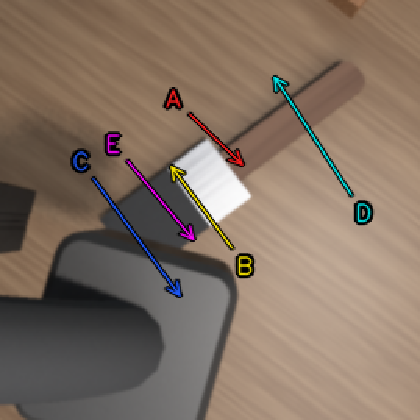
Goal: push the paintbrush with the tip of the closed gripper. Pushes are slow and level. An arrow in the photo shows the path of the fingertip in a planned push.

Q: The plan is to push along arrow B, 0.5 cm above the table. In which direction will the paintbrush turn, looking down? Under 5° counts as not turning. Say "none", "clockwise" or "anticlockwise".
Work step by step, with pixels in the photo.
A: The push goes from (232, 248) to (171, 166).
In the photo, it goes mostly up.
The center of mass is at (224, 172).
The push's line passes left of the center of mass.
Pushing up, left of the center of mass, turns it clockwise.
Answer: clockwise
